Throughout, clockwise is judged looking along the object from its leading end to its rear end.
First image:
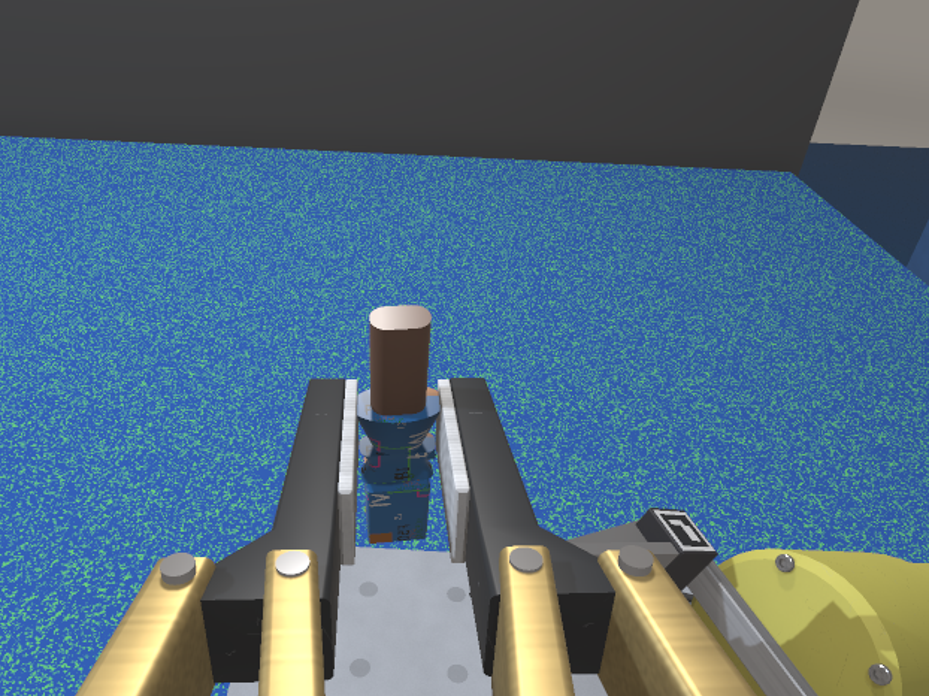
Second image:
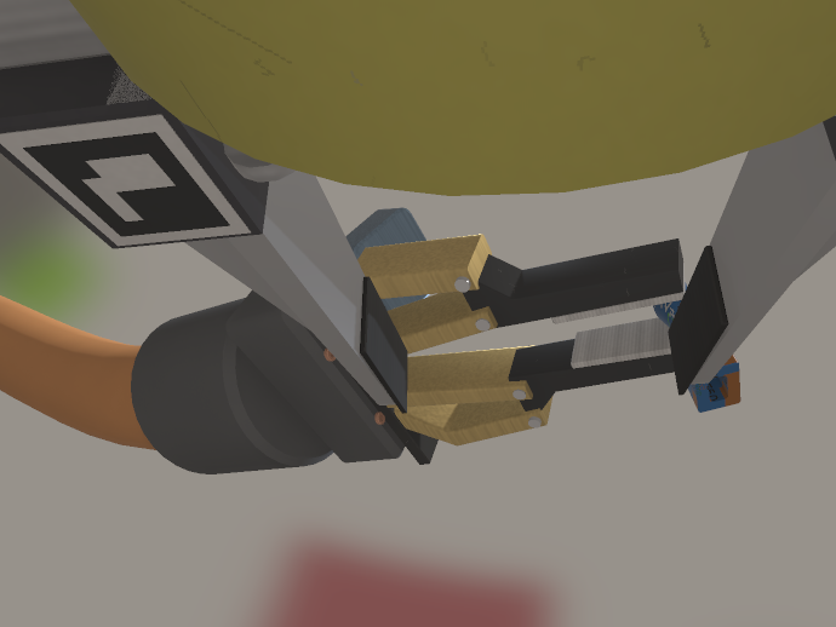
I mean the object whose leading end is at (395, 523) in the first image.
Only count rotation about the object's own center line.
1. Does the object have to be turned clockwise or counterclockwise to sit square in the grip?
Counterclockwise
